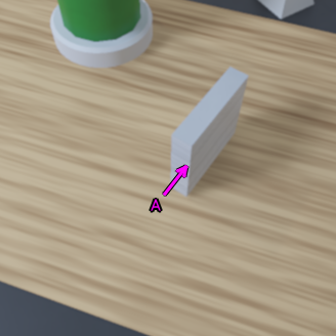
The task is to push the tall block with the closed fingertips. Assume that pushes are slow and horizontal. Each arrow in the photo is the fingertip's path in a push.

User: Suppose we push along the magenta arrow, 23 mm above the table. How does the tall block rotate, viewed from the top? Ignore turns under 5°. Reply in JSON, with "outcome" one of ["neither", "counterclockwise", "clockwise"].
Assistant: {"outcome": "neither"}
